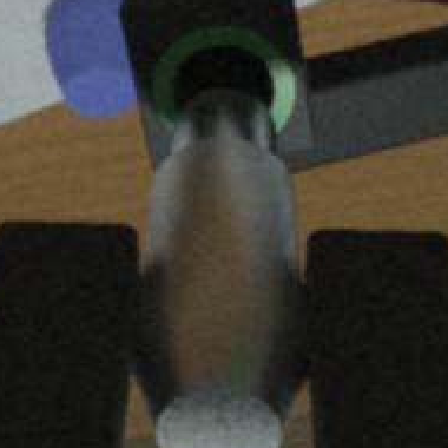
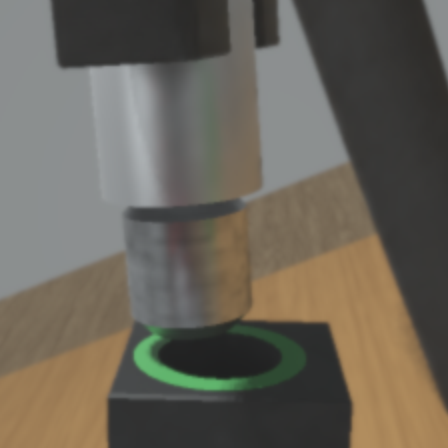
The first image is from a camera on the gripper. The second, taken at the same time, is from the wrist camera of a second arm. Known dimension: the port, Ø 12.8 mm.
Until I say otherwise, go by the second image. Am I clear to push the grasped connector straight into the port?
No. Tilt the grasped connector's rear end 5° right, pivoting on its tip. Move the grasped connector 3 mm right. Then push it straight in.

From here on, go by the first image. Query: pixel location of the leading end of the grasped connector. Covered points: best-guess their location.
(225, 123)

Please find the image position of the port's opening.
(223, 91)

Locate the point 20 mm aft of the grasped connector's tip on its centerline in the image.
(222, 235)

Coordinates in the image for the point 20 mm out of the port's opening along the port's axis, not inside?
(220, 180)

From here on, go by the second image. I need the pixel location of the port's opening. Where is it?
(220, 354)

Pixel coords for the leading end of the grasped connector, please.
(193, 324)

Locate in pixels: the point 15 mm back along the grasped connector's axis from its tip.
(182, 180)

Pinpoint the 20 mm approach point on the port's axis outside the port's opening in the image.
(225, 162)

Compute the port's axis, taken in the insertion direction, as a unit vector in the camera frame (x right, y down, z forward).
[-0.03, 0.98, 0.21]

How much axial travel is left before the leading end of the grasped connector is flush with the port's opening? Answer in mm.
3 mm

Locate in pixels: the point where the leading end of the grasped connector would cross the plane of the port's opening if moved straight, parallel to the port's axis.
(192, 352)

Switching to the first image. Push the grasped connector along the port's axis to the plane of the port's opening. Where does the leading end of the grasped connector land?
(225, 111)
